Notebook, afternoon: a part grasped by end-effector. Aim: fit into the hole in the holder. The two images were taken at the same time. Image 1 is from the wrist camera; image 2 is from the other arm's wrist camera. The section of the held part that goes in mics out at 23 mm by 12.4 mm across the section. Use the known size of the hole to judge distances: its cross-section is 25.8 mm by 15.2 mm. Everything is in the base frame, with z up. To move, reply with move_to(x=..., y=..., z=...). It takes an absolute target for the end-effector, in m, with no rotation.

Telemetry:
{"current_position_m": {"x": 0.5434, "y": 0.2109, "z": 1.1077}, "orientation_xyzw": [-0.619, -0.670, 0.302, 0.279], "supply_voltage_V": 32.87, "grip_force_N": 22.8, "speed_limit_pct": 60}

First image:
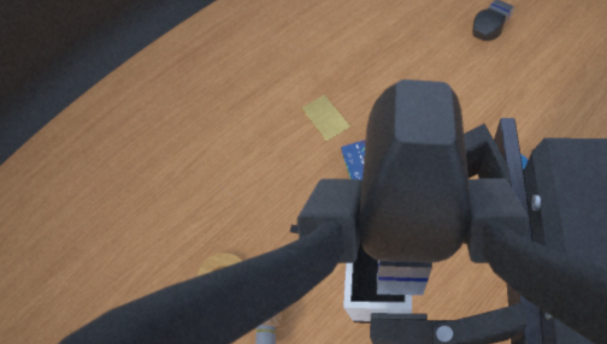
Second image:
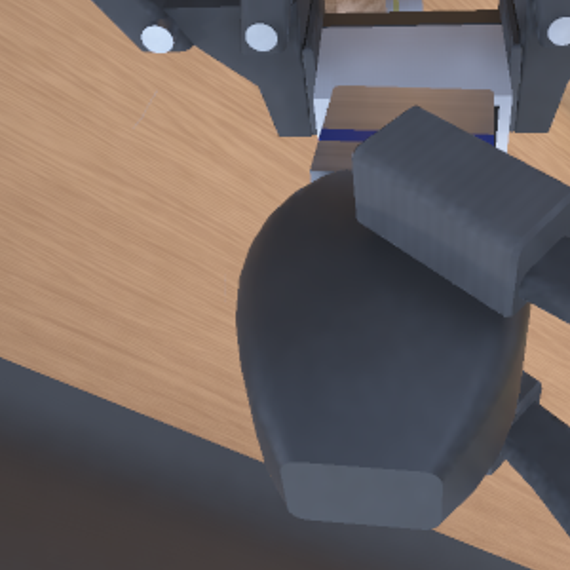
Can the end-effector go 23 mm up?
move_to(x=0.5434, y=0.2109, z=1.1307)
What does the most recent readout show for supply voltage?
32.87 V
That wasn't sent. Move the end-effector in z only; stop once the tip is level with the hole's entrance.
move_to(x=0.5434, y=0.2109, z=1.1061)
